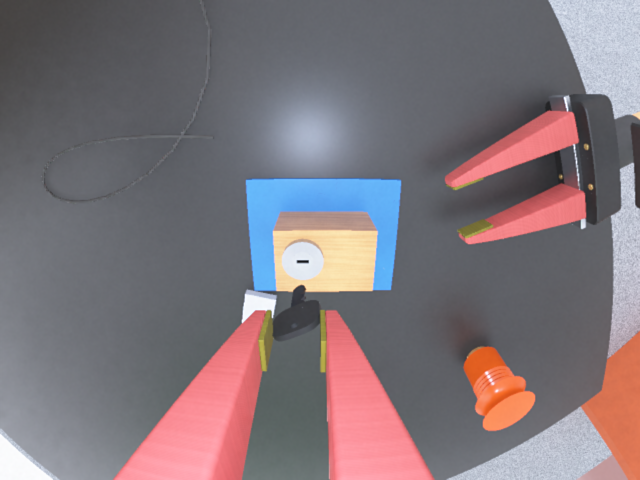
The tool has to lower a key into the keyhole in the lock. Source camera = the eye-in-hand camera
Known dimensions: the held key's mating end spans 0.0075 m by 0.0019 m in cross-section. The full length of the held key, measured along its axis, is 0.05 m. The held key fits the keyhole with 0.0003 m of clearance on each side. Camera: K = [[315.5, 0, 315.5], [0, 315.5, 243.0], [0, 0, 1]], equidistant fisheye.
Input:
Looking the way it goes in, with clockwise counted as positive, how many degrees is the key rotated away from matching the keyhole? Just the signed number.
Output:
-24
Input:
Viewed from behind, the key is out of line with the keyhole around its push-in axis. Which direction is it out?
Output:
Counterclockwise
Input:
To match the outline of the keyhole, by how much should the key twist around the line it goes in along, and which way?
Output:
Clockwise, 24°.
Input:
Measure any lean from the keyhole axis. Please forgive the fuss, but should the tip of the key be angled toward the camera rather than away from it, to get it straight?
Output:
Yes
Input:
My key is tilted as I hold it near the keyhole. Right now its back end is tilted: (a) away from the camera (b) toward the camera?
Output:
b
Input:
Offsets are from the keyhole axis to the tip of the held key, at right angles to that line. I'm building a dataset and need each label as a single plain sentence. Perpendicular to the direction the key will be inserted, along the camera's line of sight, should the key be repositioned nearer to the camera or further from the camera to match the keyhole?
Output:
It should be repositioned nearer to the camera.
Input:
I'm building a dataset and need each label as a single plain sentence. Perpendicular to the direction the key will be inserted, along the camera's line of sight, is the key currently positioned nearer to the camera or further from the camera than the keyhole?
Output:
It is positioned further from the camera.
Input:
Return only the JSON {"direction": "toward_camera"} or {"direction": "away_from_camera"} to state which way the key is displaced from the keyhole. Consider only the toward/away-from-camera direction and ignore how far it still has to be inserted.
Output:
{"direction": "away_from_camera"}
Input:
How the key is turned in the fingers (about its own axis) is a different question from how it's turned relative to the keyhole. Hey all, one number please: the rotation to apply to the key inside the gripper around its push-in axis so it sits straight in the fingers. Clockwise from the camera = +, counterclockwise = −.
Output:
24°
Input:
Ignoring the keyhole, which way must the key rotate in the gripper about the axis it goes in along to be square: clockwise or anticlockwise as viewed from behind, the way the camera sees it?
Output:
clockwise
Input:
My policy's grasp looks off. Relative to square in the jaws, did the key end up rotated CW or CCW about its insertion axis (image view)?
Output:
CCW
